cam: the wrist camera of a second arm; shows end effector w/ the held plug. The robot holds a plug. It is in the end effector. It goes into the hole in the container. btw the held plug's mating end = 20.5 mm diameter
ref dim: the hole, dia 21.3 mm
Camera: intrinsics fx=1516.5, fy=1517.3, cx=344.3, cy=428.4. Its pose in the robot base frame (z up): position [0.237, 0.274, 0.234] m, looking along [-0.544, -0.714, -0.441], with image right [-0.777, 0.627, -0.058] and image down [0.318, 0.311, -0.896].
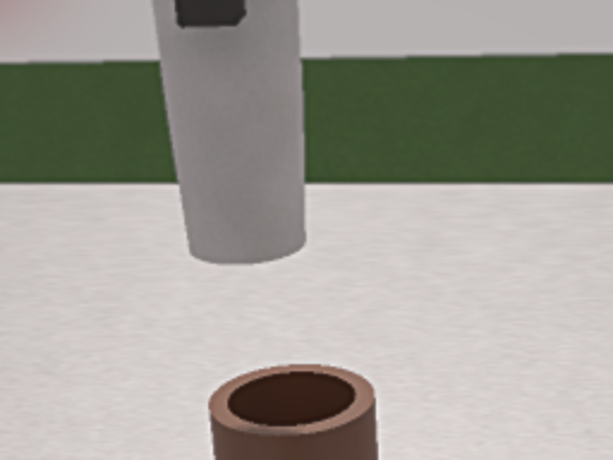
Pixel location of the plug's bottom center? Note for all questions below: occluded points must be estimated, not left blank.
(247, 244)
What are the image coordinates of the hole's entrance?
(291, 398)
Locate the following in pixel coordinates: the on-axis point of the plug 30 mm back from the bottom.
(230, 52)
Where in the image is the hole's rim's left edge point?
(227, 403)
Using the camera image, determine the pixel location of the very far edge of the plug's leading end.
(246, 226)
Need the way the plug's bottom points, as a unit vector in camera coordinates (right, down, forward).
[0.06, 0.90, 0.44]
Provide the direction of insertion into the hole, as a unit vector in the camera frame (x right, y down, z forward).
[0.06, 0.90, 0.44]
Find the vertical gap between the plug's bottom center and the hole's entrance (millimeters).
27 mm
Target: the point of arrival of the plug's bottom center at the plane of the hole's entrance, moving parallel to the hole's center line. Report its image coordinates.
(261, 398)
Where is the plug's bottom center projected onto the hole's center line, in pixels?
(279, 244)
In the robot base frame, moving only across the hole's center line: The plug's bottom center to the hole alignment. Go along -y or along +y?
+y
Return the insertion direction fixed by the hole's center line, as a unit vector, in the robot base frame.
[0.00, 0.00, -1.00]
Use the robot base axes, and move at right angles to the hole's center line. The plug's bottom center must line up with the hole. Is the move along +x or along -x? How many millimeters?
-x, 4 mm
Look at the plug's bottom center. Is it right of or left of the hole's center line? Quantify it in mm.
left, 5 mm
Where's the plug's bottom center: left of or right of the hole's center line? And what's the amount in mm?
left, 5 mm
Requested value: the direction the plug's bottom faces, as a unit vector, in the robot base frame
[0.00, 0.00, -1.00]
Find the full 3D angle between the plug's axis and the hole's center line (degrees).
0°
